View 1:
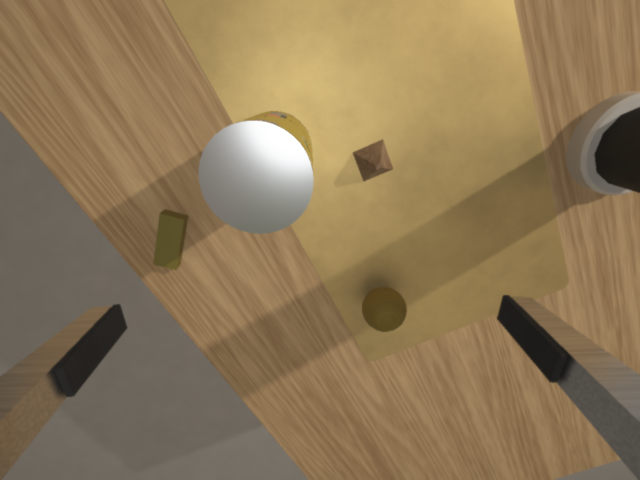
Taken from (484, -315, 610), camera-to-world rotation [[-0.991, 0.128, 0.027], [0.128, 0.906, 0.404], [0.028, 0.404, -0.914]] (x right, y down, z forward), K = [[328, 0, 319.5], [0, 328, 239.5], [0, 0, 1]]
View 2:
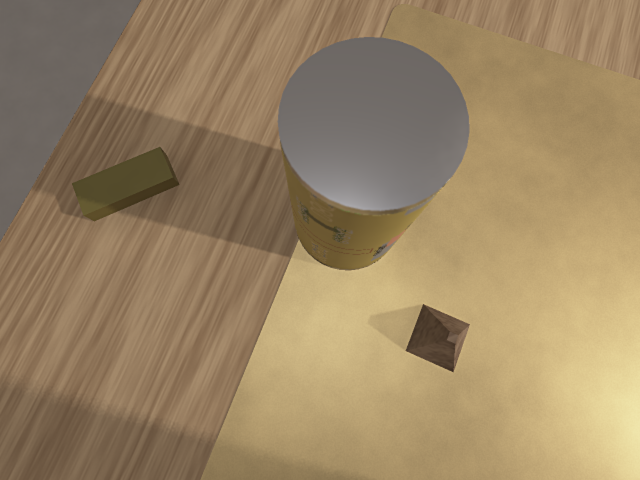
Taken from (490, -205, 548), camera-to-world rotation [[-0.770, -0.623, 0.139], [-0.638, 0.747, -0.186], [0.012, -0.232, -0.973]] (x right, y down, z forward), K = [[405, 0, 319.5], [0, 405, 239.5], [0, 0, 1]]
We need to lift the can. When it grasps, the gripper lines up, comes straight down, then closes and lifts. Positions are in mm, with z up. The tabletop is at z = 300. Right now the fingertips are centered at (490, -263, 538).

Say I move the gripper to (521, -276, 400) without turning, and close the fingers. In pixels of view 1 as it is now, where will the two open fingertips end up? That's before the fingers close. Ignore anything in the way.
(182, 172) and (338, 169)

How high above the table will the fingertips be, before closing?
100 mm

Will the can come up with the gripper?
Yes.

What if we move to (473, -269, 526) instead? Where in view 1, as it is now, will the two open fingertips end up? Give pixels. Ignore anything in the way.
(197, 264) and (536, 256)

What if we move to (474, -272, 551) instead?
(152, 311) and (604, 300)

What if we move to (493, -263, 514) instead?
(153, 271) and (452, 265)

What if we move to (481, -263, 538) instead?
(159, 311) and (534, 302)
